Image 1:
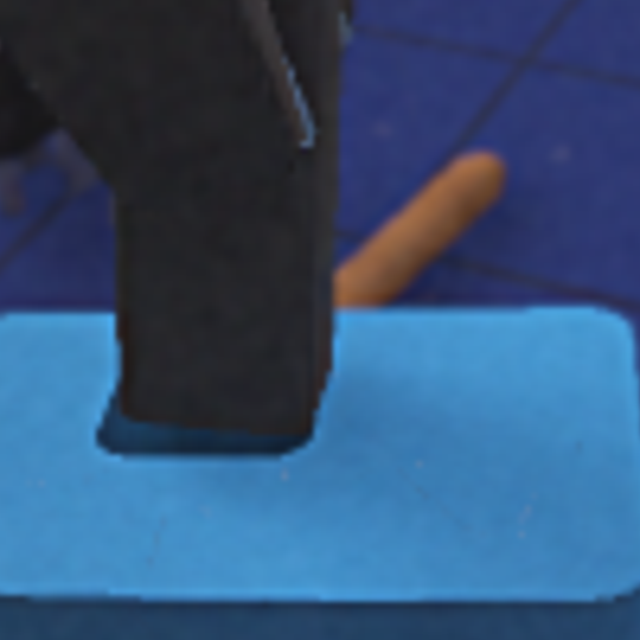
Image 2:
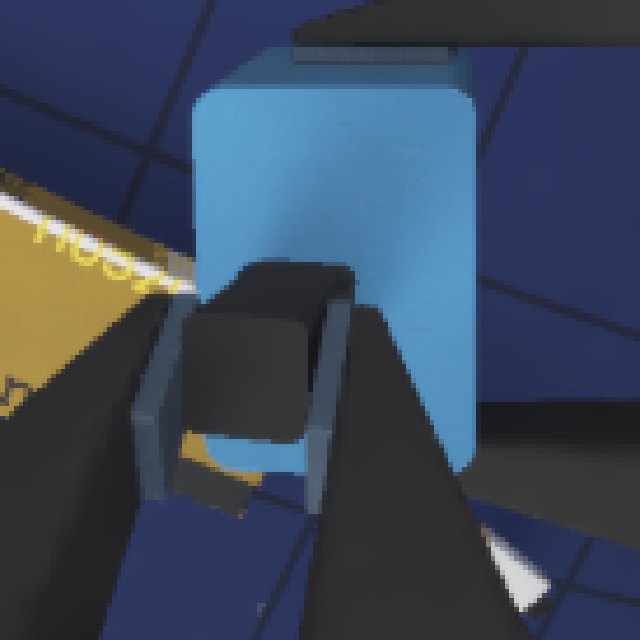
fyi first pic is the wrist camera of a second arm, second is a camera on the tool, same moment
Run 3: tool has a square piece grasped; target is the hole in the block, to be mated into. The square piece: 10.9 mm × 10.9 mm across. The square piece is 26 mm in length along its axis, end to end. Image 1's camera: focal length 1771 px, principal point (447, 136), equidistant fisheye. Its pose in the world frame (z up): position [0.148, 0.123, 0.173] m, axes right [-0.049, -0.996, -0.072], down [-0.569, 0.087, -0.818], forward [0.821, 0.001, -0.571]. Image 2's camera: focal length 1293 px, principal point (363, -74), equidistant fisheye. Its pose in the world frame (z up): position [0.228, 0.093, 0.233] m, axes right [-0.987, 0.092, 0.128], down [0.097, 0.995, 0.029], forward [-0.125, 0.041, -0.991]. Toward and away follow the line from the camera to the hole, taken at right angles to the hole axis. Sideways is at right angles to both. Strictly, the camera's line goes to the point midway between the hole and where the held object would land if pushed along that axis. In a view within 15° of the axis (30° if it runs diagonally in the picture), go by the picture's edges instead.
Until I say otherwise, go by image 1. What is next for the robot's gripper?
Tilt the square piece's tail end 6 deg to the left and 3 deg toward the viewer, pivoting on its tip. Turn it 2 deg anticlockwise, as seen from its tail end. Shift the square piece 1.0 mm to the left and 1.1 mm away from the viewer. Then guide it straight in.
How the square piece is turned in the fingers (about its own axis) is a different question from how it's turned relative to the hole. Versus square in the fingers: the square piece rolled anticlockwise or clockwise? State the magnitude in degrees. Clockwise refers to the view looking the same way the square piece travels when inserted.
0 deg
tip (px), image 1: (229, 383)
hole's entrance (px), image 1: (214, 397)
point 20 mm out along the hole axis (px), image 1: (177, 75)
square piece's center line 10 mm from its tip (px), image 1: (229, 221)
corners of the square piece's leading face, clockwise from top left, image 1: (158, 334), (337, 350), (309, 439), (112, 419)
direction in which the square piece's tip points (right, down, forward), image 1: [-0.05, 0.94, 0.34]
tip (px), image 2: (302, 313)
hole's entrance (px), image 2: (295, 319)
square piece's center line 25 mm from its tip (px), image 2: (245, 376)
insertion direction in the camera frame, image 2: [0.07, -0.01, 1.00]
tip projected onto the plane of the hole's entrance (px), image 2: (304, 308)
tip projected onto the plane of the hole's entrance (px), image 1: (232, 405)
